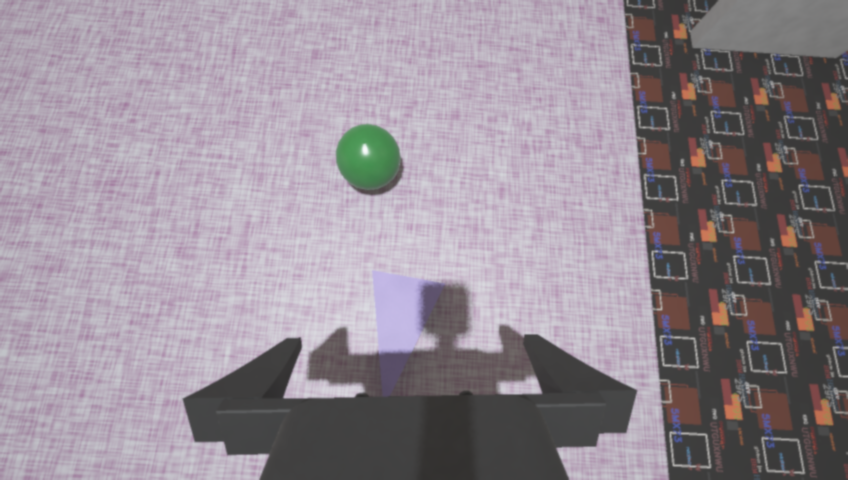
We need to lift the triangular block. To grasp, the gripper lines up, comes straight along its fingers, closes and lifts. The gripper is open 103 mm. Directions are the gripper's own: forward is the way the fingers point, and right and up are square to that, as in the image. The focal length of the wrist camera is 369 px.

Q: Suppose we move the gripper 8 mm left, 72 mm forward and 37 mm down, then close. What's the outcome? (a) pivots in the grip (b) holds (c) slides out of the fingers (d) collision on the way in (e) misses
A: c

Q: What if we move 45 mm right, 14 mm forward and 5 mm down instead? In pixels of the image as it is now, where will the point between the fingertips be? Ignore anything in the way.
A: (502, 330)

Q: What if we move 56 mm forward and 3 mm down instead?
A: (413, 289)

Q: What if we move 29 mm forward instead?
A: (413, 307)
